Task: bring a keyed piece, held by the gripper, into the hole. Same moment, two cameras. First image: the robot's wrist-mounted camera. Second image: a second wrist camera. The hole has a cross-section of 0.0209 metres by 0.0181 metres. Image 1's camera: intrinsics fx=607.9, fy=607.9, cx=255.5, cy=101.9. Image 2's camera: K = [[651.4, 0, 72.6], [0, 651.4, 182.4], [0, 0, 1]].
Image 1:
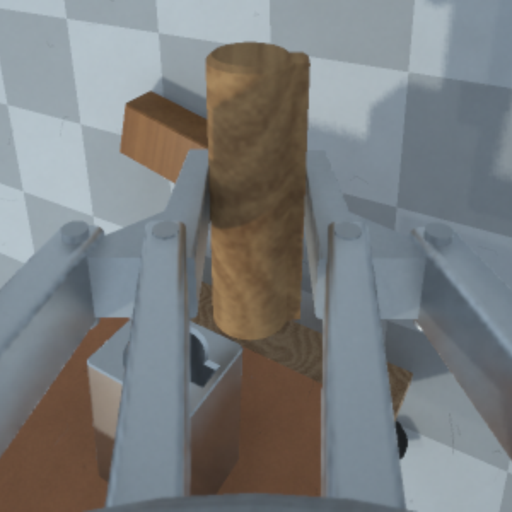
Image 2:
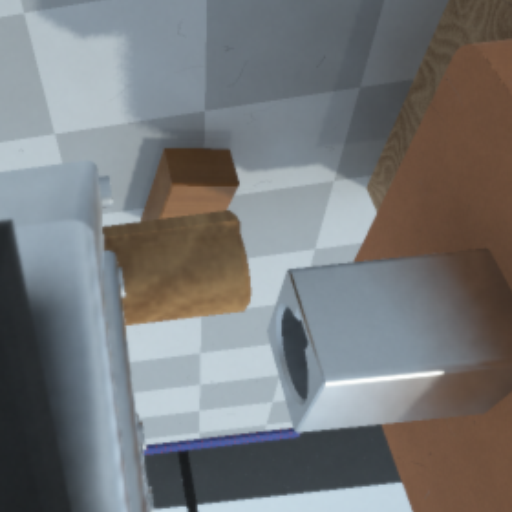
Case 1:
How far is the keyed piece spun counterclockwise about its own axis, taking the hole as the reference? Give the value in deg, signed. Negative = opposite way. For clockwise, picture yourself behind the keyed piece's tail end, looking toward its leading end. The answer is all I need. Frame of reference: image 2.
29
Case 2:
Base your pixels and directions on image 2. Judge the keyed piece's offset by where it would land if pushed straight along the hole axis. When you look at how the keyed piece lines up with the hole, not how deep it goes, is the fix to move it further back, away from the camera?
Yes
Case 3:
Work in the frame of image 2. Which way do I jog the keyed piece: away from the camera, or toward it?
away
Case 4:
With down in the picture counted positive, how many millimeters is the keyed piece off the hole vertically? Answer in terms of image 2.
-18 mm
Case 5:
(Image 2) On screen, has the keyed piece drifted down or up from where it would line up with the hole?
Up
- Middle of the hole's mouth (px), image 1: (166, 353)
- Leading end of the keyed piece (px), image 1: (250, 316)
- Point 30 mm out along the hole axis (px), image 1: (162, 248)
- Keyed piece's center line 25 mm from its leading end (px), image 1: (250, 225)
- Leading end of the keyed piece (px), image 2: (241, 266)
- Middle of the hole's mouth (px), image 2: (291, 353)
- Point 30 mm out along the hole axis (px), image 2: (142, 368)
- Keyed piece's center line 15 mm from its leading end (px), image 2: (164, 275)
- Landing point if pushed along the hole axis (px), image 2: (286, 261)
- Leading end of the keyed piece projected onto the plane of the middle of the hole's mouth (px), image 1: (249, 344)
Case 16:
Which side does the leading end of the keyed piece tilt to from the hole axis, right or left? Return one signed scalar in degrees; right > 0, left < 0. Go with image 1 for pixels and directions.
2
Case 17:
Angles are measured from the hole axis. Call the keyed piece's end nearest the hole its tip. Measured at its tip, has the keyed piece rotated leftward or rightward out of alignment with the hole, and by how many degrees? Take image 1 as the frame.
Rightward, 2°
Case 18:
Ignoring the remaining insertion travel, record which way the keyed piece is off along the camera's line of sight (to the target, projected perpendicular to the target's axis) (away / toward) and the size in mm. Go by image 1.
Away, 2 mm
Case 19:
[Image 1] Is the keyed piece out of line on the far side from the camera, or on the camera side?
On the far side from the camera, 2 mm.
